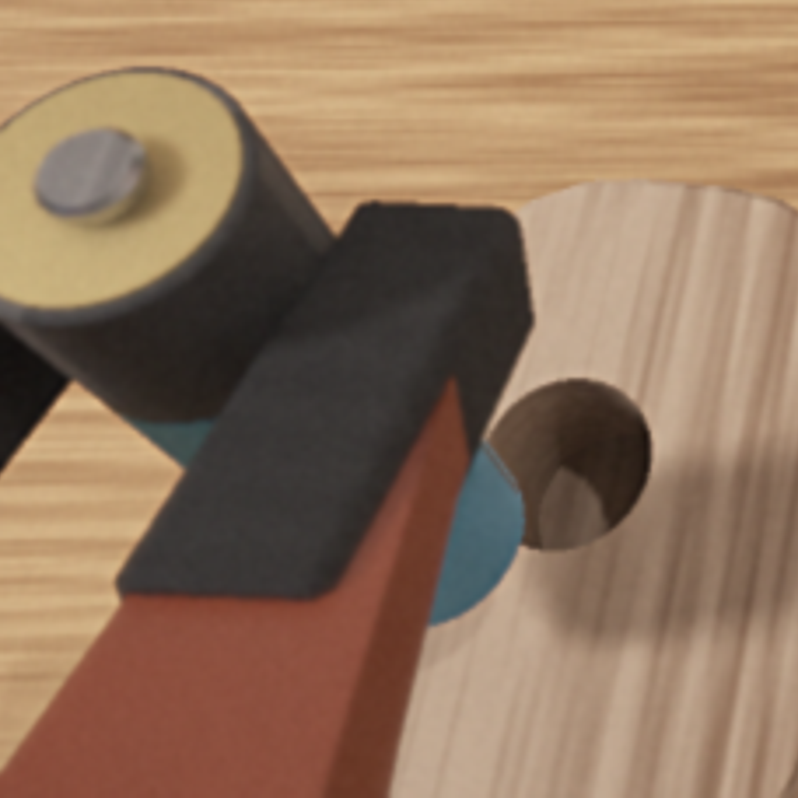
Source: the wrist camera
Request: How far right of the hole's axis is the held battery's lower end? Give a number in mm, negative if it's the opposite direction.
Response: -4.6

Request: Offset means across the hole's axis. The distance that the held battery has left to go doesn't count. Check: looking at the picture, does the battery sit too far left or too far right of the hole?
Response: Too far left

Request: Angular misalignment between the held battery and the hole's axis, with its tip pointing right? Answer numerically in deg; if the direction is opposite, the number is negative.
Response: -1

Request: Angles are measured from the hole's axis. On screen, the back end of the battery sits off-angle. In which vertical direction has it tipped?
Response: Up

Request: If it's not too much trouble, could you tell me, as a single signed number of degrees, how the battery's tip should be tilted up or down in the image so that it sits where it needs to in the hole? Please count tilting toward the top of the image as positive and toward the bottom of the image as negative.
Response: +6°

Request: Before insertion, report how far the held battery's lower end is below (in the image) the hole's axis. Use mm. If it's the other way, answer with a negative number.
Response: 6.2
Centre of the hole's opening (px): (565, 462)
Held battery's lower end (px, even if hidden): (432, 536)
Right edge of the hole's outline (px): (651, 463)
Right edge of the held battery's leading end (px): (520, 537)
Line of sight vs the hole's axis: 19°
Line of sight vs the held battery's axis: 23°
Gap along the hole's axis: 8.7 mm
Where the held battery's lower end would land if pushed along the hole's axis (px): (474, 562)
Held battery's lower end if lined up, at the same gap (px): (532, 429)
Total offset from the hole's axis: 7.8 mm
